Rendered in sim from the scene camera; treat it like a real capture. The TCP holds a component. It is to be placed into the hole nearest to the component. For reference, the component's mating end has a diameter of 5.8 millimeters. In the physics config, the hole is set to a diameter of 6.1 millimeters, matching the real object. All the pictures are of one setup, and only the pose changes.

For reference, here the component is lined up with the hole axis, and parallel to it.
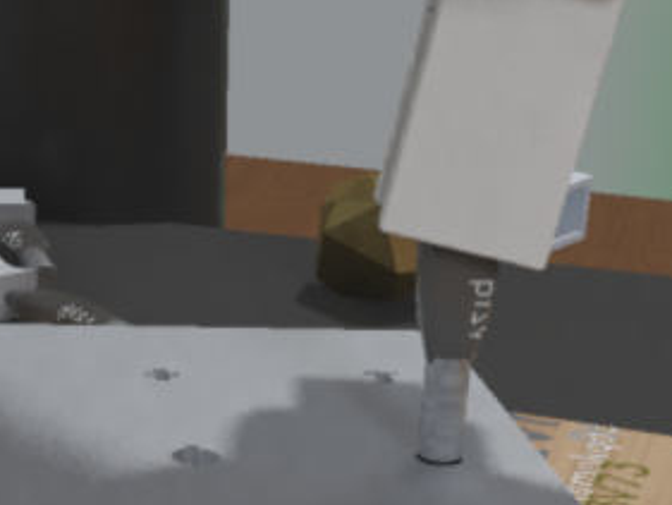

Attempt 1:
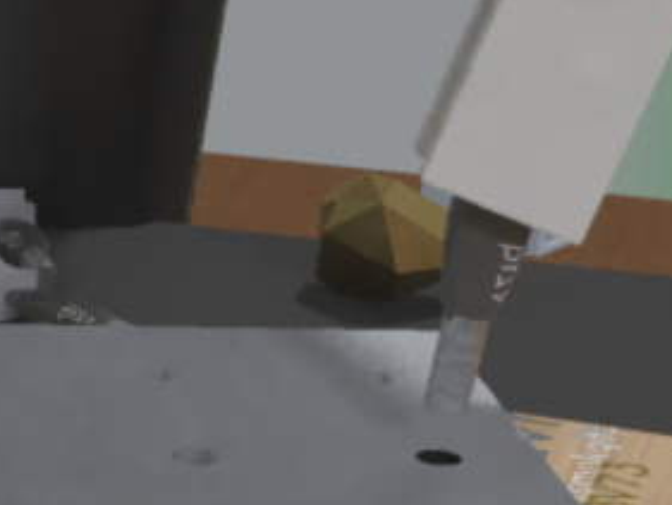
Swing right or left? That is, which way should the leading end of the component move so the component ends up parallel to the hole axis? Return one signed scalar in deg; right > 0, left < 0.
7
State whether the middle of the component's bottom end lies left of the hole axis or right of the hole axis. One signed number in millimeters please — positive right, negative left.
0.2
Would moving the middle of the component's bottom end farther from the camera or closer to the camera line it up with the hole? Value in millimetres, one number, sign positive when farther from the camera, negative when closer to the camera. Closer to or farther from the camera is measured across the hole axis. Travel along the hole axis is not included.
1.4
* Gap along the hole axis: 7.1 mm

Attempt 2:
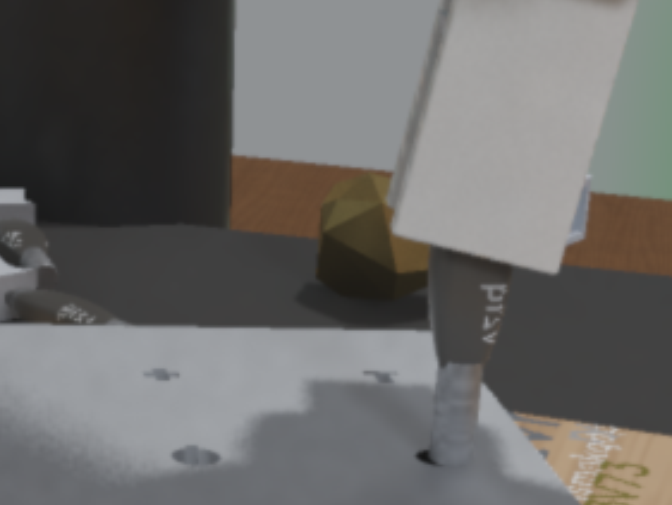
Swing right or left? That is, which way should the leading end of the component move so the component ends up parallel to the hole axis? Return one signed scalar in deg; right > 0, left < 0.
0
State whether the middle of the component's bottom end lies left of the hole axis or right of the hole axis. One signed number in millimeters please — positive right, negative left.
1.6
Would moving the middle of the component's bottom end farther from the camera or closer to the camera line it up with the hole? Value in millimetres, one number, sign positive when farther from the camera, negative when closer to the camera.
0.9
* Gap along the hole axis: 0.3 mm

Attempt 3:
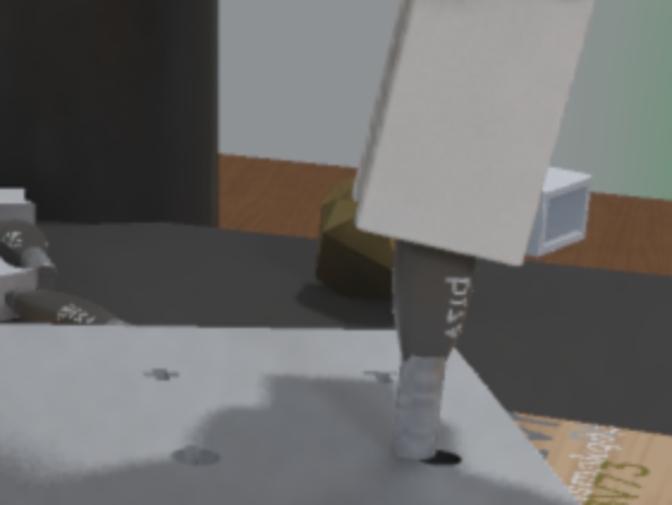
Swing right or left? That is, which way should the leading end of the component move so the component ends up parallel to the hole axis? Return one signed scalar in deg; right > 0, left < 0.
1
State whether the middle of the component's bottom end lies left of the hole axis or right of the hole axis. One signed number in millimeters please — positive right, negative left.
-3.4
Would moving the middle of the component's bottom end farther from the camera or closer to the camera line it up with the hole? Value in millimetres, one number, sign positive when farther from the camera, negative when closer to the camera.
0.4
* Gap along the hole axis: 0.6 mm

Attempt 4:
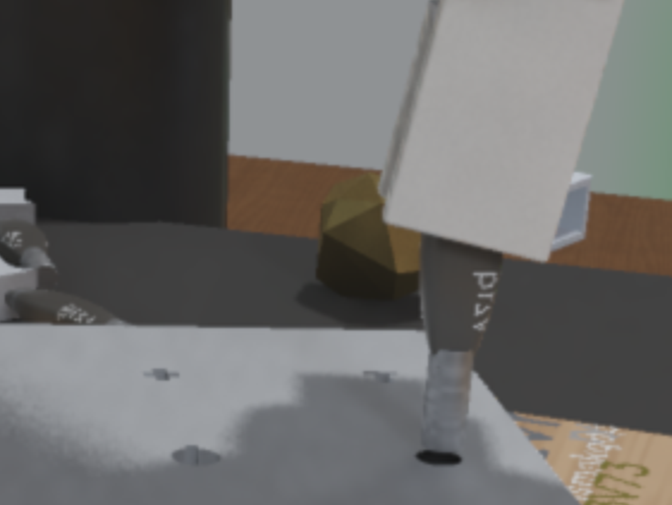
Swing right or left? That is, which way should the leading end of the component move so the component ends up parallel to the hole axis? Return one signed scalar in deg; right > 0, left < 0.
0
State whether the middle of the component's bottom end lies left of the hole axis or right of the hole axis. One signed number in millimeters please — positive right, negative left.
0.3
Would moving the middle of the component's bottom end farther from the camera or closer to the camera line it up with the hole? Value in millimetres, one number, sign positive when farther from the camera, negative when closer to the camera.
-1.9
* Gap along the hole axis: 1.0 mm

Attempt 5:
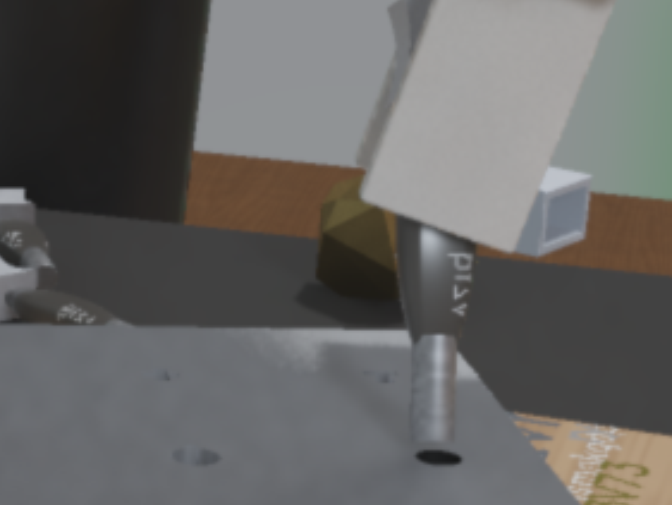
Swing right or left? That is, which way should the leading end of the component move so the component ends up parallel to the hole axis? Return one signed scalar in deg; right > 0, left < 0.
-4
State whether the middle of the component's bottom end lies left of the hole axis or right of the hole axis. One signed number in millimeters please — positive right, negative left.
-1.0
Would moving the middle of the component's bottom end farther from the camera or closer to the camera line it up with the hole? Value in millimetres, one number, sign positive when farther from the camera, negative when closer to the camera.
-1.1
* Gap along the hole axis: 1.7 mm

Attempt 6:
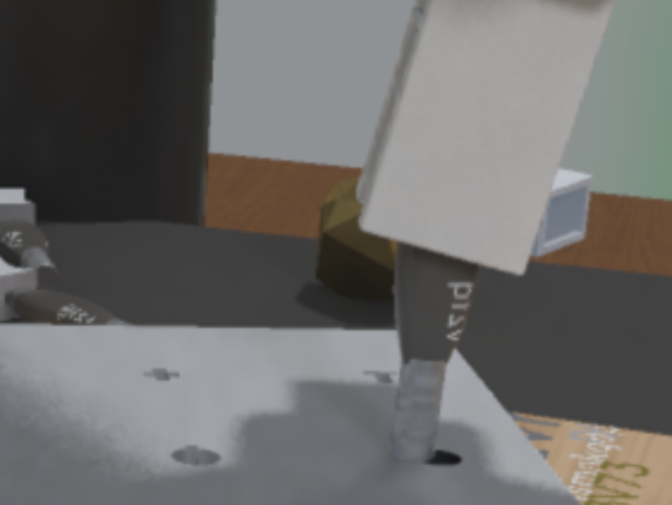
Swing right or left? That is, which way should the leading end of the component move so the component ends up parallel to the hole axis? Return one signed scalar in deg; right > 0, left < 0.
2
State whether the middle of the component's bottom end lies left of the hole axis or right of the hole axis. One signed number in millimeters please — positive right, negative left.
-3.5
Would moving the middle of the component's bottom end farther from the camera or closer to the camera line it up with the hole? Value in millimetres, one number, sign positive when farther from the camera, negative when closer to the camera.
0.4
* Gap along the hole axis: 0.3 mm

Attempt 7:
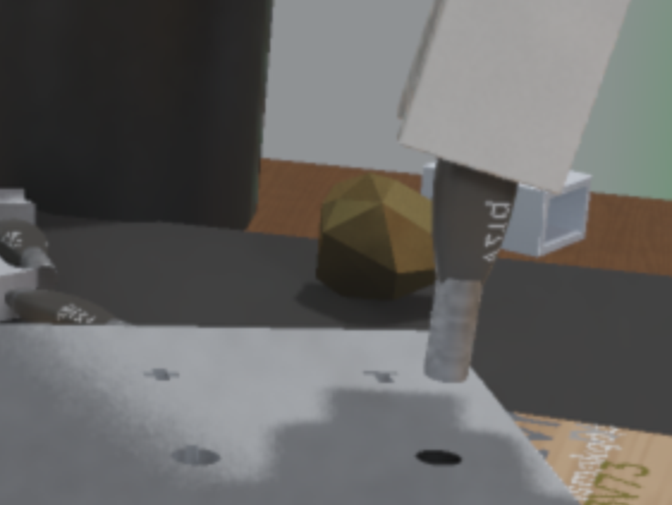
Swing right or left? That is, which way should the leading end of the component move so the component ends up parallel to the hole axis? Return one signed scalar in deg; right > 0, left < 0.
3
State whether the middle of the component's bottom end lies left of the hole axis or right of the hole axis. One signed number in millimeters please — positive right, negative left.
-0.2
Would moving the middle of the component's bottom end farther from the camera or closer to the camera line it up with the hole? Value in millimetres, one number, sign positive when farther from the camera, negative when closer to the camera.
-1.6
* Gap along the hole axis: 10.6 mm
